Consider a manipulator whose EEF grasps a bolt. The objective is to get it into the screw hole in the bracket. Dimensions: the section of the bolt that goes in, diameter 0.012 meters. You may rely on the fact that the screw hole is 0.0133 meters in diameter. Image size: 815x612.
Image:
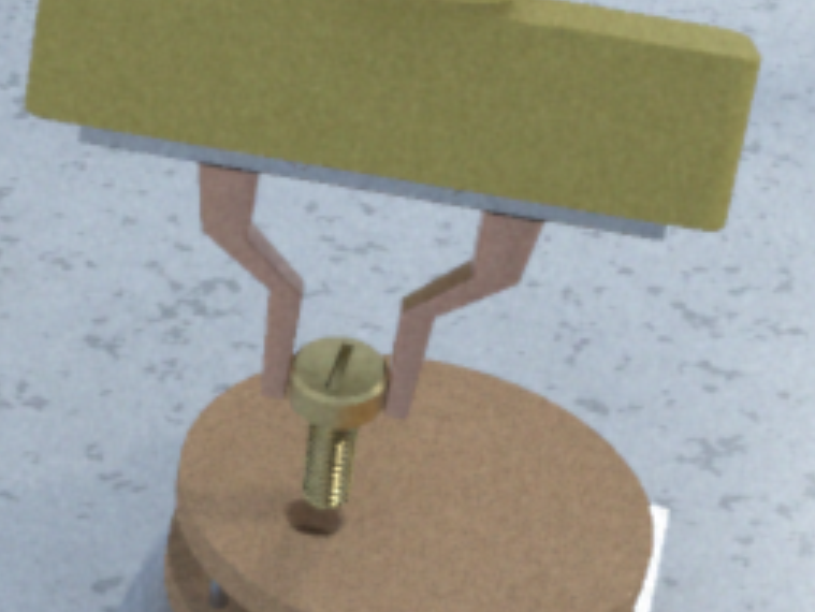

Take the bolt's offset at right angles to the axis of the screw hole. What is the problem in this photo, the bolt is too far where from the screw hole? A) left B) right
B
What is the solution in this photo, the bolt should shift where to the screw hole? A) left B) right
A
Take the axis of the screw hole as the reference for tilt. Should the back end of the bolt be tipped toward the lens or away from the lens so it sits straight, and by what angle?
Away from the lens, 10°
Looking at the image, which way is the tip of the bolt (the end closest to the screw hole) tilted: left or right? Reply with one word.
right
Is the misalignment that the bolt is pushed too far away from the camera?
Yes
